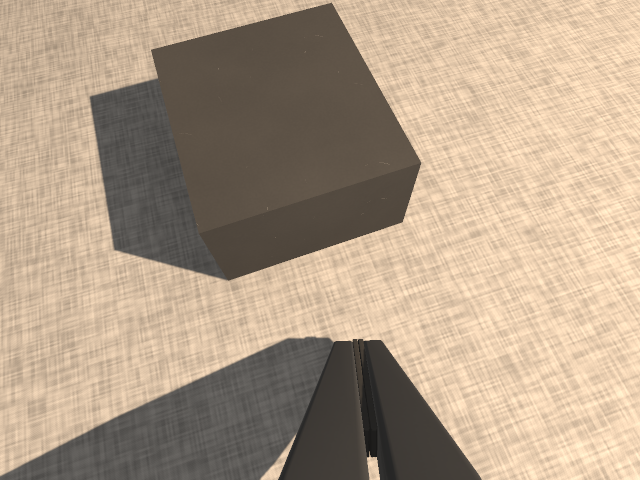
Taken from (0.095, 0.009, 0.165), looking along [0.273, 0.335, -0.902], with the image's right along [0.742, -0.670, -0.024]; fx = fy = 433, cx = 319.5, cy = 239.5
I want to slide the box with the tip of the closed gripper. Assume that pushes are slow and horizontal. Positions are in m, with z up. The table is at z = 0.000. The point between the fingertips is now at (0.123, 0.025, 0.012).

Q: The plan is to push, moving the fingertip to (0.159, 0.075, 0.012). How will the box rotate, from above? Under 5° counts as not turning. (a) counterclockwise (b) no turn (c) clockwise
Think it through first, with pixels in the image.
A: The push goes from (357, 350) to (337, 199).
In the image, it goes mostly up.
The center of mass is at (281, 139). Projected to the push's height, it's at (283, 152).
The push's line passes right of the center of mass.
Pushing up, right of the center of mass, turns it counterclockwise.
Answer: a
